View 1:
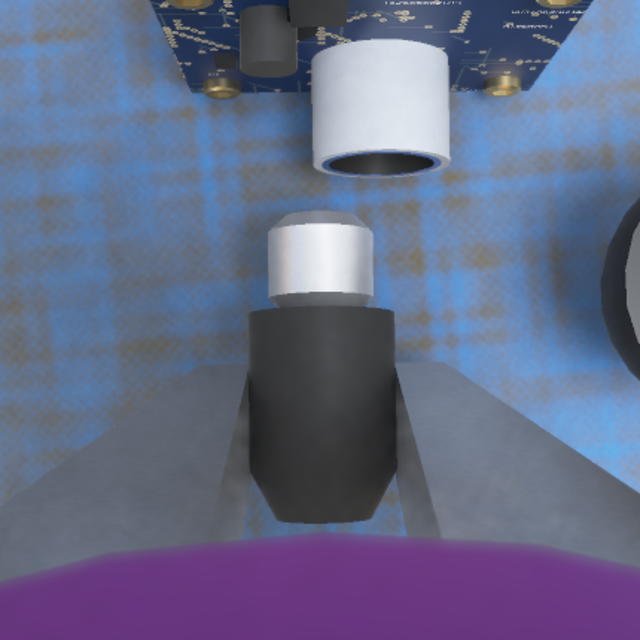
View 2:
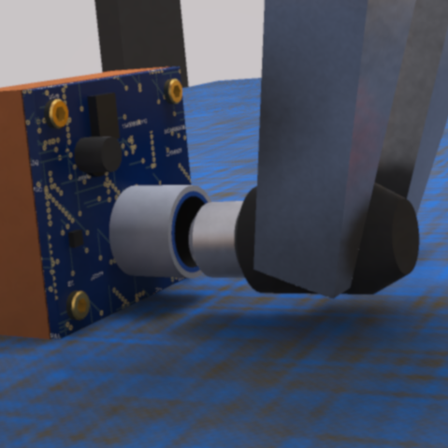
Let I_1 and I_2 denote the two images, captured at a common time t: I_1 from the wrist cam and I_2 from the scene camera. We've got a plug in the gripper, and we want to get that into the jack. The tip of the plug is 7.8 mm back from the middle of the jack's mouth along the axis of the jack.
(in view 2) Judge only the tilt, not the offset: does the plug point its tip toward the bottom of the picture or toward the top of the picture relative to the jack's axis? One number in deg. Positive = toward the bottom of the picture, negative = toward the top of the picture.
2
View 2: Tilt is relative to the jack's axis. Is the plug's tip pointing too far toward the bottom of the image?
Yes
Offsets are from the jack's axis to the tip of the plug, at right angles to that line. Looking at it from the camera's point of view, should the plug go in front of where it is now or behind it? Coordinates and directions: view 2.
behind
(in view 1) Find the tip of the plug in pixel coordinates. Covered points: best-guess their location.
(320, 218)
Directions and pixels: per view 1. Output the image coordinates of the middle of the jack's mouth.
(381, 164)
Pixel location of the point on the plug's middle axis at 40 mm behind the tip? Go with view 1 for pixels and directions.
(323, 493)
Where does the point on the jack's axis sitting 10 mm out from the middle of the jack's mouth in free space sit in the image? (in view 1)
(382, 232)
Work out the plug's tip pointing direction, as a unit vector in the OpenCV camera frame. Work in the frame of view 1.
[-0.02, -1.00, 0.04]
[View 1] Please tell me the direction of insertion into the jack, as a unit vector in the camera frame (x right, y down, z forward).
[-0.02, -1.00, 0.00]
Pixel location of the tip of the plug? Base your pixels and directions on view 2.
(202, 240)
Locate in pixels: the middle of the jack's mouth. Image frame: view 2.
(193, 231)
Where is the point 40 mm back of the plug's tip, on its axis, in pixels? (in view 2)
(387, 236)
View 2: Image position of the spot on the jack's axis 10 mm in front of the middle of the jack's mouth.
(233, 232)
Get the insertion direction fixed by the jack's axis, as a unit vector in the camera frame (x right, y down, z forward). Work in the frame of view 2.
[-0.86, 0.02, 0.51]
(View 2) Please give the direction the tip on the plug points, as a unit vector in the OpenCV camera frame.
[-0.85, 0.06, 0.52]
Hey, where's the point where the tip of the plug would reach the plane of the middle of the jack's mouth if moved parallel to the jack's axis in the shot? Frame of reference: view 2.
(170, 239)
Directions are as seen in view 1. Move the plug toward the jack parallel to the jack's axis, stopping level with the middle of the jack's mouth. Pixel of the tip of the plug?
(319, 164)
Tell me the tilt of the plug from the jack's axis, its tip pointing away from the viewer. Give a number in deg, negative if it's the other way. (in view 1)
2
